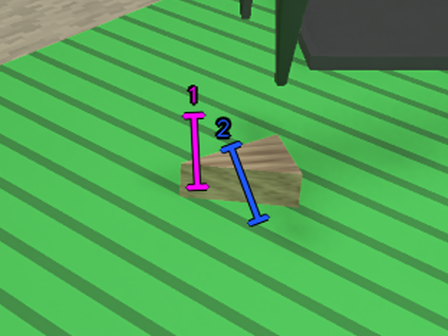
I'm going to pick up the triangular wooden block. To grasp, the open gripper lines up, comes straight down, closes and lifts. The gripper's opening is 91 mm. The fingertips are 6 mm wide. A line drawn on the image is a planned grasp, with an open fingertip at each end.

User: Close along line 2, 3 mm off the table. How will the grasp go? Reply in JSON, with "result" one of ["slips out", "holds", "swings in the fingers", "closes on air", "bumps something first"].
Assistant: {"result": "holds"}
